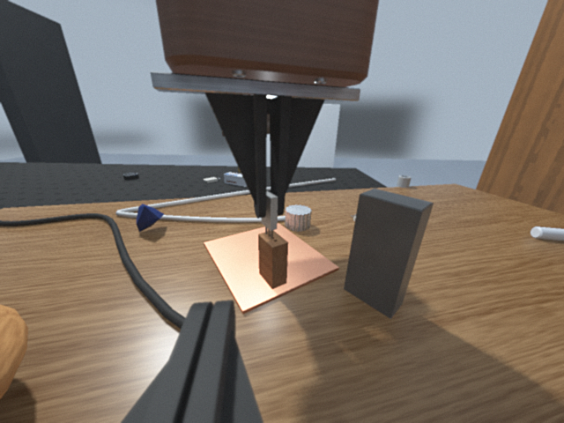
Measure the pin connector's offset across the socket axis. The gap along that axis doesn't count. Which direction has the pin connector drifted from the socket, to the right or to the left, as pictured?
It has drifted to the left.
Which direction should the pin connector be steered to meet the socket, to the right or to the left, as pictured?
It should be steered to the right.
